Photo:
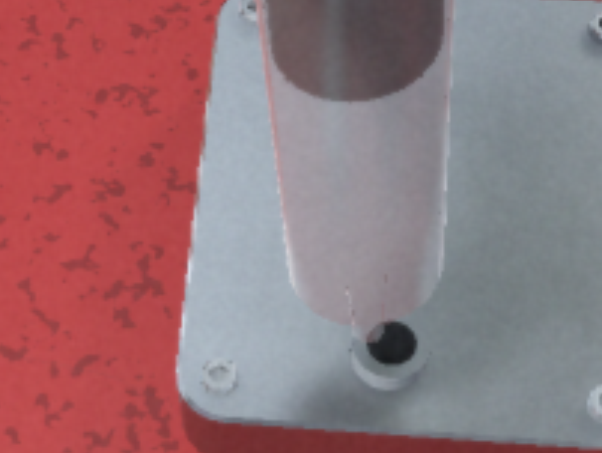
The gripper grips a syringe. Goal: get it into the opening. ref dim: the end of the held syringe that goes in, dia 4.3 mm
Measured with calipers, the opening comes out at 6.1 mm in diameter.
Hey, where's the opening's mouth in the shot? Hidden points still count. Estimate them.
[391, 343]
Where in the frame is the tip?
[368, 330]
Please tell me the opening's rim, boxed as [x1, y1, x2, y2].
[366, 320, 416, 365]
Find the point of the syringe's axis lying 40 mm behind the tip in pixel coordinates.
[357, 61]
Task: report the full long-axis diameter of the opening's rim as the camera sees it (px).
50 px
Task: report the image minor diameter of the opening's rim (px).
44 px
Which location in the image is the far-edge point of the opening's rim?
[395, 321]
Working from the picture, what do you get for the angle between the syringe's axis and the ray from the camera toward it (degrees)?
36°
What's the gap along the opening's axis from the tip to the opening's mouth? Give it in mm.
6 mm
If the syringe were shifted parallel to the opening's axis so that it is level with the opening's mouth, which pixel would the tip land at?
[363, 357]
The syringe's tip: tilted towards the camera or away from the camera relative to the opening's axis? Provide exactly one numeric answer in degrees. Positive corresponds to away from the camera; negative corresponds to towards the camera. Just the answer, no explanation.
-5
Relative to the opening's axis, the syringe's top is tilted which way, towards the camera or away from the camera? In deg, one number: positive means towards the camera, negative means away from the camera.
-5
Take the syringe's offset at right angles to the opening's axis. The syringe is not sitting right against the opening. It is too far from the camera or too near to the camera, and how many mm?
Too near to the camera, by 3 mm.
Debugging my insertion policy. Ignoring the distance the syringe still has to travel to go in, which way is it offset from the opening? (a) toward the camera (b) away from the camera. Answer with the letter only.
a
